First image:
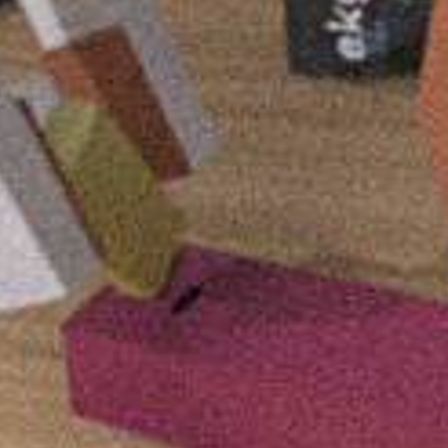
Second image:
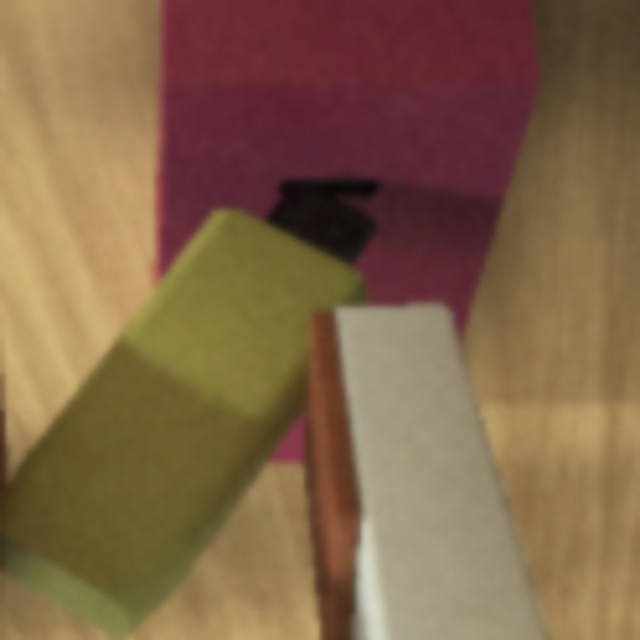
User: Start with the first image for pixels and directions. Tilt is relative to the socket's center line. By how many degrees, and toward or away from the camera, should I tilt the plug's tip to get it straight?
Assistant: 28.4 degrees, toward the camera.
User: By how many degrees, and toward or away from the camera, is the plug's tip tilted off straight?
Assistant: 28.4 degrees, away from the camera.
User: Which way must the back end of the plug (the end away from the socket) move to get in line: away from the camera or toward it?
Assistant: Away from the camera
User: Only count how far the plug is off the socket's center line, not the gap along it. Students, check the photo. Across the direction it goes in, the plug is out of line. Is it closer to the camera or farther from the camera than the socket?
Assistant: Farther
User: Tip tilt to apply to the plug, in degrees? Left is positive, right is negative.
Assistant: +17.9°
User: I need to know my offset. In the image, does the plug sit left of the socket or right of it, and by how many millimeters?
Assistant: Left of it, 3 mm
